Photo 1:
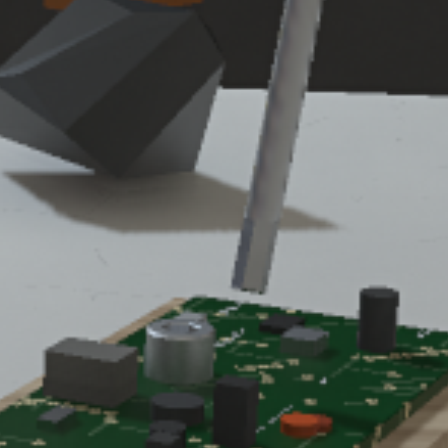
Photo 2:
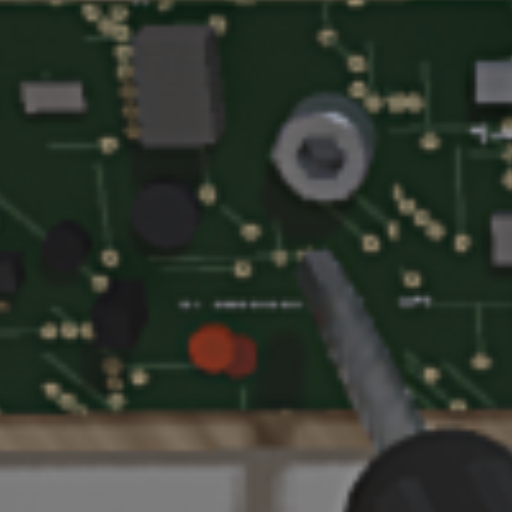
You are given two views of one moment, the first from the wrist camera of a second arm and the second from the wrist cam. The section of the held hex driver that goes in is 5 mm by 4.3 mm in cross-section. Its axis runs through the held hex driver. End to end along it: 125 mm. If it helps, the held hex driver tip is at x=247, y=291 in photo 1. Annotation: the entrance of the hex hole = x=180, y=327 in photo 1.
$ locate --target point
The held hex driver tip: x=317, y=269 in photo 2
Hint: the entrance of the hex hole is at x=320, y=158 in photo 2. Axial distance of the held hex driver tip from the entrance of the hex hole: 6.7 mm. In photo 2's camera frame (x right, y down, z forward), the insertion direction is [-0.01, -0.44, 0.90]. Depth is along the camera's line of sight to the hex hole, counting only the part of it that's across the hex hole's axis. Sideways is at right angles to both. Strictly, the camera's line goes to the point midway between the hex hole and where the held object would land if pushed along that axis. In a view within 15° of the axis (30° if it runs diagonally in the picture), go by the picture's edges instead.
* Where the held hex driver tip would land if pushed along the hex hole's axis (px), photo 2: x=326, y=246
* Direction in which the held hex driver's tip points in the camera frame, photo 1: [-0.17, 0.98, 0.10]
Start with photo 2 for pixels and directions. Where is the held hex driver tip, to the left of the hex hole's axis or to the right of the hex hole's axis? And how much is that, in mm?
Right, 4 mm
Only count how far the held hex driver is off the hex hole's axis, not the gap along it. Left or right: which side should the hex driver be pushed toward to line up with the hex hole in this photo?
left
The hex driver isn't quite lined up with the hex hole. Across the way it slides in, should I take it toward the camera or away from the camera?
toward
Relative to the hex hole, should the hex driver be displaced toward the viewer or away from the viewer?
Toward the viewer
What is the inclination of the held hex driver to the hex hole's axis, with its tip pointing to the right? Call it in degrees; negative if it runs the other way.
-16.8
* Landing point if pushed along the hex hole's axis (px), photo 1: x=245, y=337
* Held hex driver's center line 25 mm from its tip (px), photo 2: x=364, y=364
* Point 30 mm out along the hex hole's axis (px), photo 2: x=274, y=258
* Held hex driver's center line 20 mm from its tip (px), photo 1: x=275, y=150
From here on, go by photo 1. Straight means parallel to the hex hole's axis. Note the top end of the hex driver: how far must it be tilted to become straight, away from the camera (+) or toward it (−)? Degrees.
-16.4°
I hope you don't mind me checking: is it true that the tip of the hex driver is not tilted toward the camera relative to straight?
No
